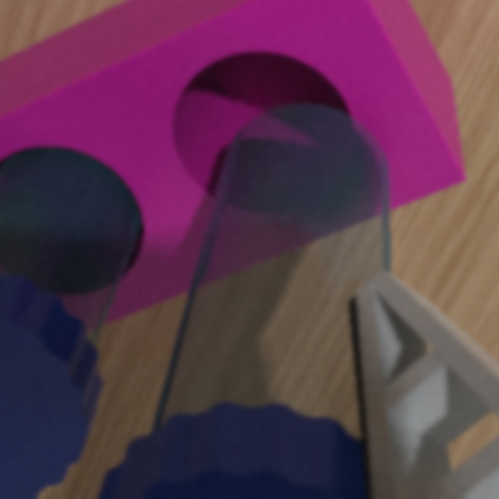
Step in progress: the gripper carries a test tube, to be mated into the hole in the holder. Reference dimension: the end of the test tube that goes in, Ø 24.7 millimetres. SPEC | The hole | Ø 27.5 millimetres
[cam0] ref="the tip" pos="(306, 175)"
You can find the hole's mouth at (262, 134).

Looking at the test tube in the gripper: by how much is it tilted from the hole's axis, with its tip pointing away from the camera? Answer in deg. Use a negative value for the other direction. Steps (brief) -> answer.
Tip at (306, 175)
50 mm back along its center line: (273, 446)
If it were straight, that would be at (271, 452)
The difference has a component of 5.9 px towards the camera
At about 7.8 px/mm, that's 5.9 / 7.8 = 0.8 mm
Its tail end leans asin(0.8 / 50) = 1° that way, so its tip points away from the camera
Answer: 1

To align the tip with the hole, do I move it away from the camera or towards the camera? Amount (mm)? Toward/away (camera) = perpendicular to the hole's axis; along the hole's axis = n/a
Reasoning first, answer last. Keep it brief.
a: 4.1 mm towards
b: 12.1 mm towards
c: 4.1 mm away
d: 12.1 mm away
Tip at (306, 175), hole at (262, 134)
Gap along the axis ≈ 2.2 mm
Pushed straight in, it lands at (307, 166)
Its miss has a component of 23.9 px away from the camera
Scale that way ≈ 5.84 px/mm
Offset = 23.9 / 5.84 = 4.1 mm
Answer: a

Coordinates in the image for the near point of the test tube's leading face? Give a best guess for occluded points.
(318, 109)

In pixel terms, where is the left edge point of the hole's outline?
(172, 118)

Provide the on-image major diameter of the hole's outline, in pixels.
183 px

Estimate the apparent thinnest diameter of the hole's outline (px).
160 px

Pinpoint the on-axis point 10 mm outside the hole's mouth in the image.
(254, 171)
